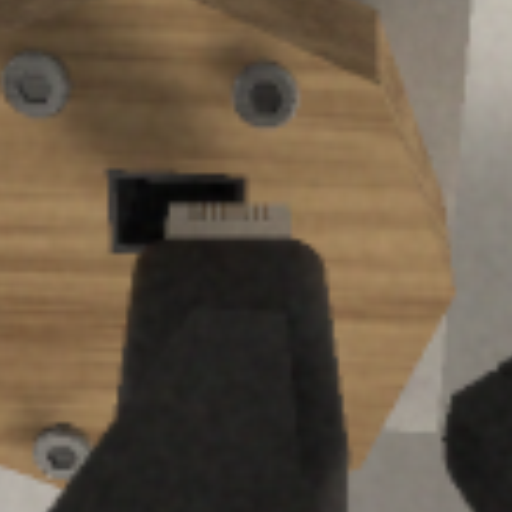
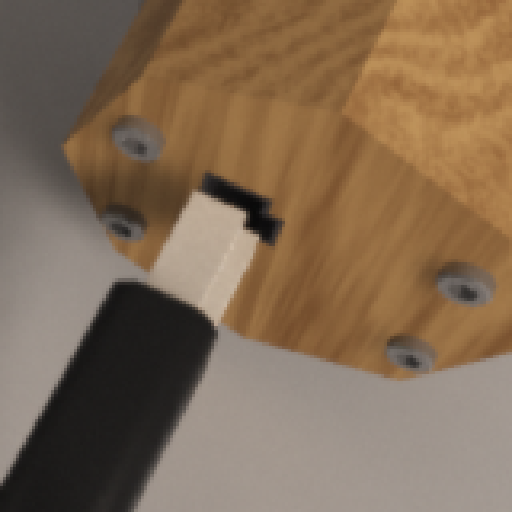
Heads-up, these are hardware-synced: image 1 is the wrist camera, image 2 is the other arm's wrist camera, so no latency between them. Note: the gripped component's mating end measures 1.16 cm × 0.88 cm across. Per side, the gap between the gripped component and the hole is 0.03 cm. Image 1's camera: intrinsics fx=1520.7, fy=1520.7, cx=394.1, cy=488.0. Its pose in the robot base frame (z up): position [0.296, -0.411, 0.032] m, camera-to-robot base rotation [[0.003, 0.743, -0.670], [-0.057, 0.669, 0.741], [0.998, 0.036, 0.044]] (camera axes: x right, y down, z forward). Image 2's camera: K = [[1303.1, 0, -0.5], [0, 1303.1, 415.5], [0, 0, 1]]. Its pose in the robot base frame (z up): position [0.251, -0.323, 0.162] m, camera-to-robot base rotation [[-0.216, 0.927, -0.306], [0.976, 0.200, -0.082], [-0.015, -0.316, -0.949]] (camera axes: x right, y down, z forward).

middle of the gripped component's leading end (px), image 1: (230, 235)
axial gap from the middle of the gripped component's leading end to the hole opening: 5.7 mm
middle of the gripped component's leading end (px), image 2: (213, 226)
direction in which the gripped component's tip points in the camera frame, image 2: [0.46, -0.82, 0.34]
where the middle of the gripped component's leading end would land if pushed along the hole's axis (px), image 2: (233, 188)
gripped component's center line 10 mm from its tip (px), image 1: (230, 278)
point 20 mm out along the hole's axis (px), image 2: (161, 345)
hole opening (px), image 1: (177, 214)
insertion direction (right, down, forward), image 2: [0.46, -0.84, 0.27]
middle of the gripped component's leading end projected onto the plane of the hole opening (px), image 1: (234, 212)
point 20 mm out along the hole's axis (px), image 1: (155, 301)
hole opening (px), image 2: (230, 212)
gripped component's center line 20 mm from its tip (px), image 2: (142, 361)
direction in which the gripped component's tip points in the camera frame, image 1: [-0.09, -0.54, 0.83]

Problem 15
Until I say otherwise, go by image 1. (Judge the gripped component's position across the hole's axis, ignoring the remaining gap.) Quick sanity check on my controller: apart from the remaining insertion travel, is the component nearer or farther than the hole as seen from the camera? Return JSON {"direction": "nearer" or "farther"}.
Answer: {"direction": "nearer"}

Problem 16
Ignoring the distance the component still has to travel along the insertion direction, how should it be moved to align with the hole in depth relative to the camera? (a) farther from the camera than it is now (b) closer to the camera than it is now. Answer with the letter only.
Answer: a
